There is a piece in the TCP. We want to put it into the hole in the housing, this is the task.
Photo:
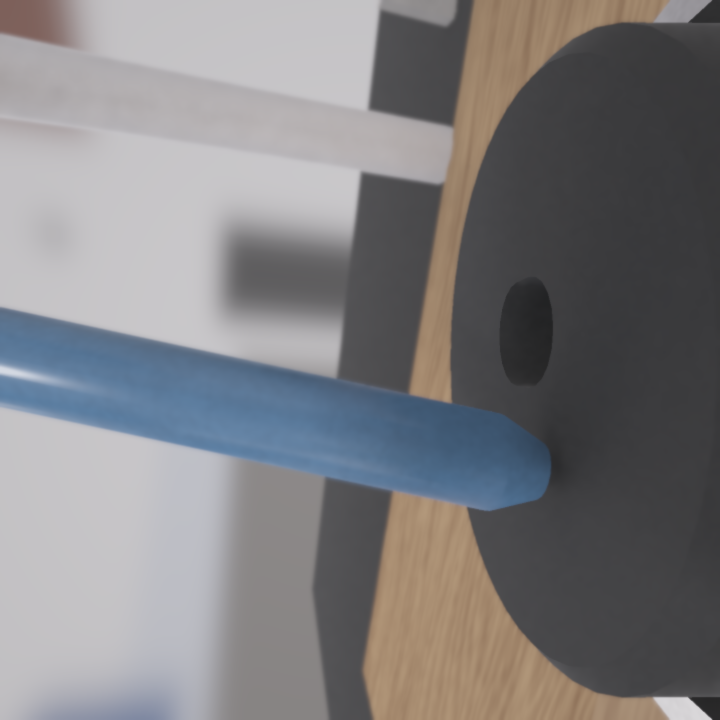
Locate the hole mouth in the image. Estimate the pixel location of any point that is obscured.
(522, 333)

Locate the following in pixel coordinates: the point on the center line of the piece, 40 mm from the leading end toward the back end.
(65, 369)

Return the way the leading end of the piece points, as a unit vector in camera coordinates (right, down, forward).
[0.98, 0.21, 0.01]

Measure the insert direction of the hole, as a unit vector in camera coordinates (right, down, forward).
[1.00, 0.00, 0.01]

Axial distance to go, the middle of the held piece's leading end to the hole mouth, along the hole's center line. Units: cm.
0.18 cm

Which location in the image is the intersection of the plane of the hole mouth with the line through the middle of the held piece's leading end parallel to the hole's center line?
(553, 469)

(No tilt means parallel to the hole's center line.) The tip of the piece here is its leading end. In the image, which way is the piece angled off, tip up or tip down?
Tip down

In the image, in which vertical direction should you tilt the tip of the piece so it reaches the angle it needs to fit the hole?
Up

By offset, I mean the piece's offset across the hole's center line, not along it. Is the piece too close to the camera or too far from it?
Too close

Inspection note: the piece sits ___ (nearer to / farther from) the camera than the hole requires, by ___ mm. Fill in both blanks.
Nearer to, 5.9 mm

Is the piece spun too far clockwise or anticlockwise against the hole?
anticlockwise

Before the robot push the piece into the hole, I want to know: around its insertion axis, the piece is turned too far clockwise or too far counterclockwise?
Too far counterclockwise

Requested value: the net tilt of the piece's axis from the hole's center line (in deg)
12°
